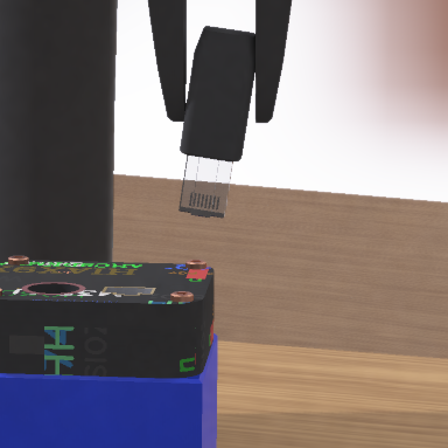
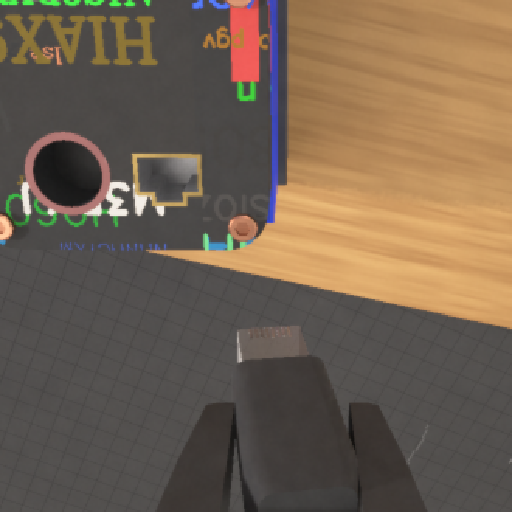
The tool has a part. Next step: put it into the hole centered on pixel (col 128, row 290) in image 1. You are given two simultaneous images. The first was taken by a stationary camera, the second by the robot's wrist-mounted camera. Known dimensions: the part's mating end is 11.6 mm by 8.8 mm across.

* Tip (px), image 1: (202, 212)
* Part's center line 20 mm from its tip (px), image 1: (213, 135)
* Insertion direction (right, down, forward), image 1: [0.00, 0.99, 0.17]
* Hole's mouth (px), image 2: (167, 175)
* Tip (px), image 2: (268, 342)
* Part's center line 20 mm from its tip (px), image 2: (282, 402)
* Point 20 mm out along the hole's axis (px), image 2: (149, 202)
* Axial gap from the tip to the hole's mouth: 25.8 mm
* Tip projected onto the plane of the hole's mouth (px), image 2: (272, 288)
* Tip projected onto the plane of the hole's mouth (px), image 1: (201, 311)
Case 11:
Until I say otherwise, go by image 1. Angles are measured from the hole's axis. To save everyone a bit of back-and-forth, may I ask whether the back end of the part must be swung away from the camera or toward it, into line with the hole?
Away
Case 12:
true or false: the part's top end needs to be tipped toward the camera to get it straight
false
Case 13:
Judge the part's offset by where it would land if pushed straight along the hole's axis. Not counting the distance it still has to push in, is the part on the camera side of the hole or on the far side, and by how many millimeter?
On the camera side, 27.2 mm.
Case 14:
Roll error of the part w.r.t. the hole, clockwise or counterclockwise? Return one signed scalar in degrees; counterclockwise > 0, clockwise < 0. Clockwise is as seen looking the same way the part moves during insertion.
0
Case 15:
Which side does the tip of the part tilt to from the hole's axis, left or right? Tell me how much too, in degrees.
8° left
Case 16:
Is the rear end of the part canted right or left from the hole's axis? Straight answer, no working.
Right
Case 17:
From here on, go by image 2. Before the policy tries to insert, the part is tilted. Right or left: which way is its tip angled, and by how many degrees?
Left, 8 degrees
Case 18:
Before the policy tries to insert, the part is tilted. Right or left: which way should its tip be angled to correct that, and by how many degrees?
Right, 8 degrees
